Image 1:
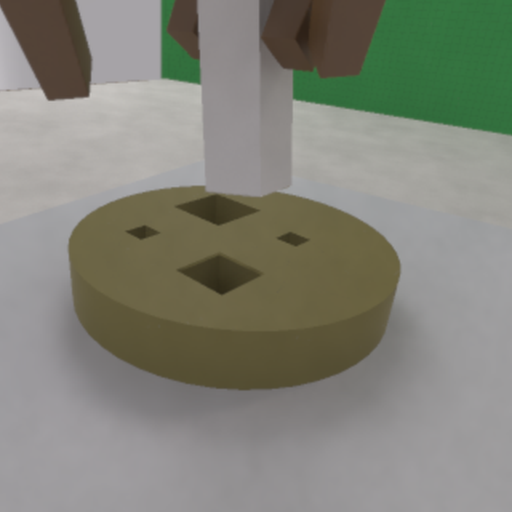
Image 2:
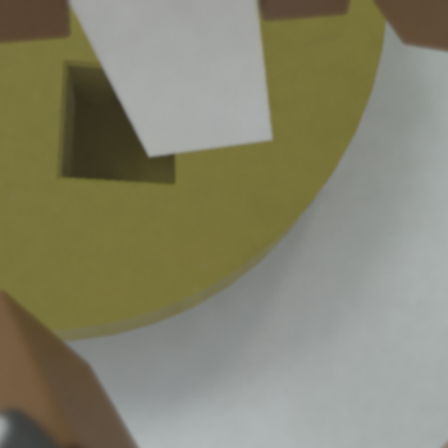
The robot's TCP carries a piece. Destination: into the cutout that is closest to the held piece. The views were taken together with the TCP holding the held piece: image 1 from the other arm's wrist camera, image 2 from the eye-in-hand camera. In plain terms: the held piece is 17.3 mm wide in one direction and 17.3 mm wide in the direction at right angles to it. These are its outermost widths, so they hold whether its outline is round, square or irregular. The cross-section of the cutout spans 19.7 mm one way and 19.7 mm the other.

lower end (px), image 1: (249, 189)
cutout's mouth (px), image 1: (220, 271)
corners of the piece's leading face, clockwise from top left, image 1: (208, 192), (240, 183), (289, 187), (260, 197)
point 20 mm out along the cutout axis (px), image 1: (224, 215)
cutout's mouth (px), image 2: (121, 123)
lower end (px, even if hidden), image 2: (204, 90)
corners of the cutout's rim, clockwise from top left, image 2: (67, 63), (180, 71), (175, 183), (60, 176)
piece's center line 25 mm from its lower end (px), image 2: (180, 4)
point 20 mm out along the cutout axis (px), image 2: (117, 83)
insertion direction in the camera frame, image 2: [-0.06, 0.05, 1.00]
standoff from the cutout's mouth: 33.1 mm
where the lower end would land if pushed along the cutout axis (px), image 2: (193, 155)
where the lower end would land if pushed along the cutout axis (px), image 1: (239, 291)
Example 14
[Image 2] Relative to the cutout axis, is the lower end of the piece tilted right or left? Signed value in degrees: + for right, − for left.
10
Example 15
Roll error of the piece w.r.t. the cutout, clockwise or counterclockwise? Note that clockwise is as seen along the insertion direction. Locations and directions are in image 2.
counterclockwise
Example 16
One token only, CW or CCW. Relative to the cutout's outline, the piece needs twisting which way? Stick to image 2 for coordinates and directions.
CW
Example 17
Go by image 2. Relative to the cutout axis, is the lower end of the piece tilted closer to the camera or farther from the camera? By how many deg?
closer, 3 degrees
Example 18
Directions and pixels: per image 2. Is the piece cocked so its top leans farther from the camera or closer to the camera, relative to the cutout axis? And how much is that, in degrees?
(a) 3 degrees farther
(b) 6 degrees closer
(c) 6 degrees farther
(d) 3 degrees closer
a
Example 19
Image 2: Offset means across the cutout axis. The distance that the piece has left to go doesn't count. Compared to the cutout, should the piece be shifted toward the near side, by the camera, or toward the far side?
Toward the far side, 5.0 mm.
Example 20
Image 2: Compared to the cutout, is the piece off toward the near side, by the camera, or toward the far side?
Toward the near side, 5.0 mm.
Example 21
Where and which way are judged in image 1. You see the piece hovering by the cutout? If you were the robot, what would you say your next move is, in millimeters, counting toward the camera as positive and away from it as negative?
-11.9 mm
